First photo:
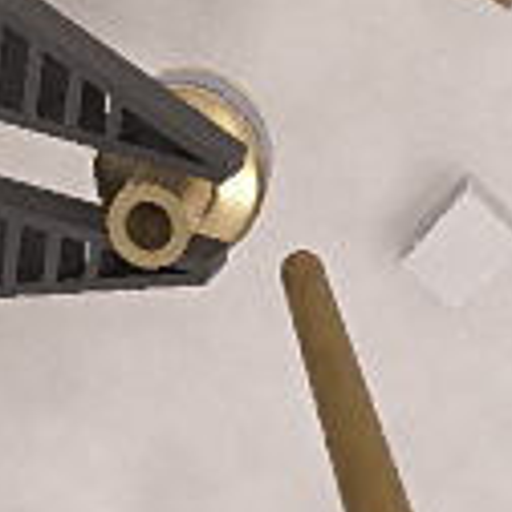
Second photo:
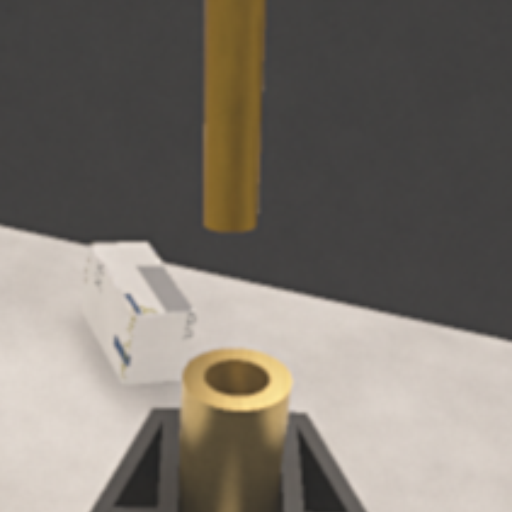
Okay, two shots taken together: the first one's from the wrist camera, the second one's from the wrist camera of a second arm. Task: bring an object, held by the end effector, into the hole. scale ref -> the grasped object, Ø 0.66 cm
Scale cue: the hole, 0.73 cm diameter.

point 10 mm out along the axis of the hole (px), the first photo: (138,242)
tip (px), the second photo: (230,223)

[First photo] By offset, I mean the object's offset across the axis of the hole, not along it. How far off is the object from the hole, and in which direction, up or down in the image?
5.1 mm down

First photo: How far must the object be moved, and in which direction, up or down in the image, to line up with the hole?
5.1 mm up

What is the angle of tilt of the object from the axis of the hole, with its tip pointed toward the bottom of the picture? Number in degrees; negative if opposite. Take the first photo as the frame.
0
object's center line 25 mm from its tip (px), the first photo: (317,320)
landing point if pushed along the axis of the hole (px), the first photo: (305,261)
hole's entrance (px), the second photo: (237,377)

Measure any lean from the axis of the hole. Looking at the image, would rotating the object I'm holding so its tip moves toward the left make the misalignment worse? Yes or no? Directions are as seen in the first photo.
Yes

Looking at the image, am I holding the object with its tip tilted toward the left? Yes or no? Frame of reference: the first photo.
Yes
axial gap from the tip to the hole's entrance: 6.6 mm
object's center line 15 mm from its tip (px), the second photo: (233,92)
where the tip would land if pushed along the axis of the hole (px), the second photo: (227,272)
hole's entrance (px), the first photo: (148,226)
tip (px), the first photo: (302,272)
